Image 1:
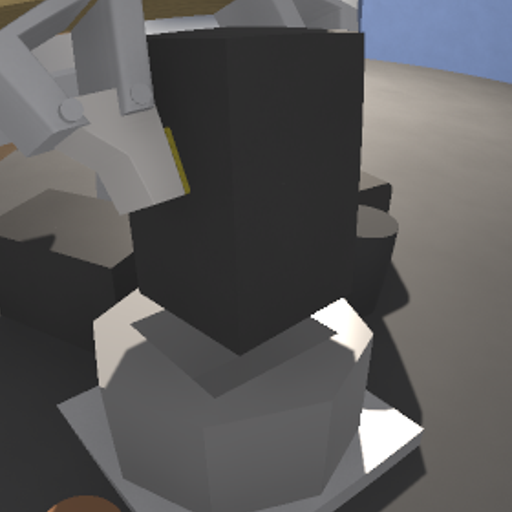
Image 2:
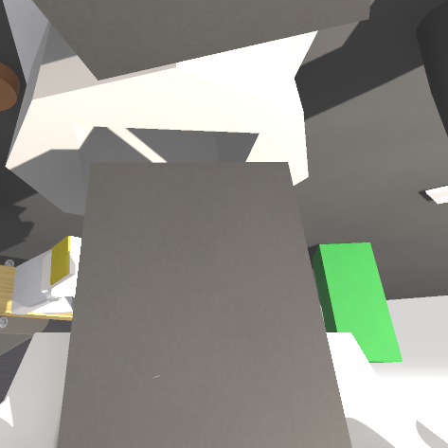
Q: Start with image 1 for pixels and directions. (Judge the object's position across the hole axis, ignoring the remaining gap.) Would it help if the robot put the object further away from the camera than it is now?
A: No

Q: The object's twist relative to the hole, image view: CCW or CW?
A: CCW

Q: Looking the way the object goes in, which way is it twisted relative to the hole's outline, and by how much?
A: Counterclockwise, 4°

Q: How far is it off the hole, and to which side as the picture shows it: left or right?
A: 4 mm to the right

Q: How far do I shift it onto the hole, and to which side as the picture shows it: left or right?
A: 4 mm to the left

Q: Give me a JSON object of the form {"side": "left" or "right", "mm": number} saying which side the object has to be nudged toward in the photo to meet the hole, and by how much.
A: {"side": "left", "mm": 4}
